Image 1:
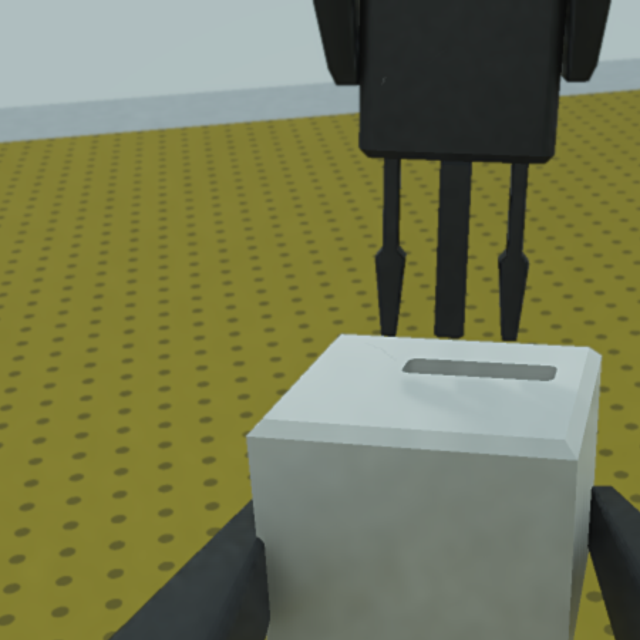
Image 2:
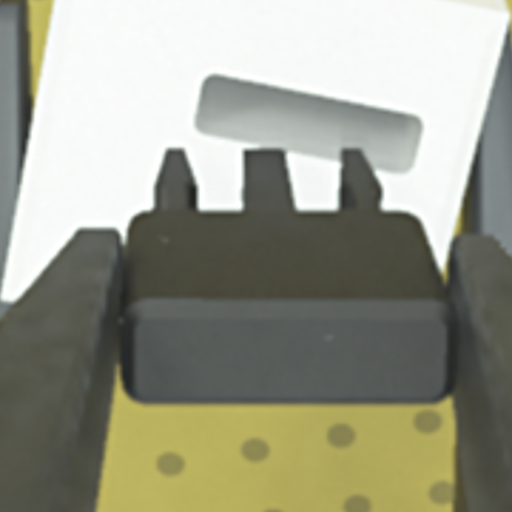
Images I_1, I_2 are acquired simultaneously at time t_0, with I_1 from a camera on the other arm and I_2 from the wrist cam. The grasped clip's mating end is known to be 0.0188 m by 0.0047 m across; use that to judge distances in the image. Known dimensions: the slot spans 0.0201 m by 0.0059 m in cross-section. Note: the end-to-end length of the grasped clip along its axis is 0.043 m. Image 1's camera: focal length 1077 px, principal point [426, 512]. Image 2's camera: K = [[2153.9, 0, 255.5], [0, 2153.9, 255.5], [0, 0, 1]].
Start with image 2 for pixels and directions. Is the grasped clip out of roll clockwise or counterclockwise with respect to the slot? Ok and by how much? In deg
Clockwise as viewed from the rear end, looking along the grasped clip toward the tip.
counterclockwise, 11 deg
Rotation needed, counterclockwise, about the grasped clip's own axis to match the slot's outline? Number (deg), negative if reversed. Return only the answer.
-11
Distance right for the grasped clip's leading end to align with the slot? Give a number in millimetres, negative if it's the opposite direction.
4.0
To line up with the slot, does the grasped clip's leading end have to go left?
no
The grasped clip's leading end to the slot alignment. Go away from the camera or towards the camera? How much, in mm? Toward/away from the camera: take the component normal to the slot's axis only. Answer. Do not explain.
towards, 2.5 mm
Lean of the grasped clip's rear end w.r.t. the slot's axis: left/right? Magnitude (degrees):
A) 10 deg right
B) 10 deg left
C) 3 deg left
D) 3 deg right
D
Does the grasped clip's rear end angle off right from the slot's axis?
yes
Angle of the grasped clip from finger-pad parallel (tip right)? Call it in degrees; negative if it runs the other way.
-3
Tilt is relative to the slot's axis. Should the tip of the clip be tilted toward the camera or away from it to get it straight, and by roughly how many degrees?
Toward the camera, 3°
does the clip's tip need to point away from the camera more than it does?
no
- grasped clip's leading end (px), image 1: [448, 334]
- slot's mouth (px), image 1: [479, 369]
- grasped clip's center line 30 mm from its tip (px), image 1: [459, 78]
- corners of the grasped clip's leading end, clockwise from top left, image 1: [383, 326], [515, 332], [516, 341], [380, 336]
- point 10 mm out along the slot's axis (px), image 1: [479, 294]
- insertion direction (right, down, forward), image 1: [0.02, 0.89, 0.46]
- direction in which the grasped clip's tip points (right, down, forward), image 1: [-0.03, 0.91, 0.41]
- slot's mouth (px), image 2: [308, 124]
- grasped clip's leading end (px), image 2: [263, 173]
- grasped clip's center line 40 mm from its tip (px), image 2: [288, 341]
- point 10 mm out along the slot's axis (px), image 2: [310, 162]
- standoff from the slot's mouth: 5.6 mm
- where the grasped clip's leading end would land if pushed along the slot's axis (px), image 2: [263, 151]
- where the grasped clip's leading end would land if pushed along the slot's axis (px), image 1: [449, 376]
